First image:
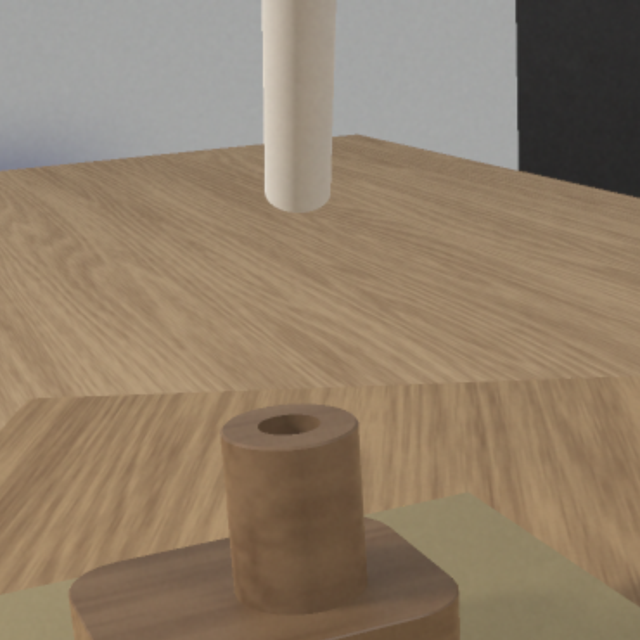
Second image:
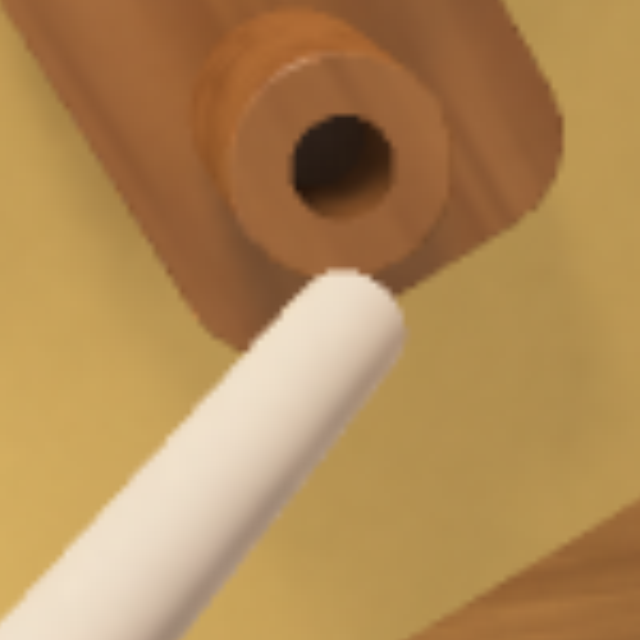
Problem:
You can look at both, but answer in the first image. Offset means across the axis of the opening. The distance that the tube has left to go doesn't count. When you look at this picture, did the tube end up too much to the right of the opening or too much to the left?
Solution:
right

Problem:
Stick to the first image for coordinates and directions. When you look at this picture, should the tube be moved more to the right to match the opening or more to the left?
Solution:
left

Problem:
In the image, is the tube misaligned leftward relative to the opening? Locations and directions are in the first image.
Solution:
No

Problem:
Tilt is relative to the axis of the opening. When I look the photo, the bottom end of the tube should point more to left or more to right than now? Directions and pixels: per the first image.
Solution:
right

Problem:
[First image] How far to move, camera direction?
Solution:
6.9 mm away from the camera.

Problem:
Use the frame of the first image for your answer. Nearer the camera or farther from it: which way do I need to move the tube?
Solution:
Farther from it.

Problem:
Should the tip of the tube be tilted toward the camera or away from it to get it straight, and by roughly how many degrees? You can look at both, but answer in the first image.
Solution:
Toward the camera, 30°

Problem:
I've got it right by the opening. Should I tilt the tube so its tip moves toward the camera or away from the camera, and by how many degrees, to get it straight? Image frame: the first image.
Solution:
Tip toward the camera, 30°

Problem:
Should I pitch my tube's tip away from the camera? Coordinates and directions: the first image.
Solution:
No.
